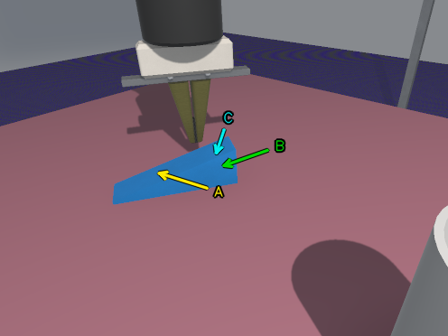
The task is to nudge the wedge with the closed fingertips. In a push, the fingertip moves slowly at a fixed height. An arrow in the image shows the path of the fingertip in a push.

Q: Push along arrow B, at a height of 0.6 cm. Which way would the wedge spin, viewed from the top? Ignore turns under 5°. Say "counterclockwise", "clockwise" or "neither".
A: neither
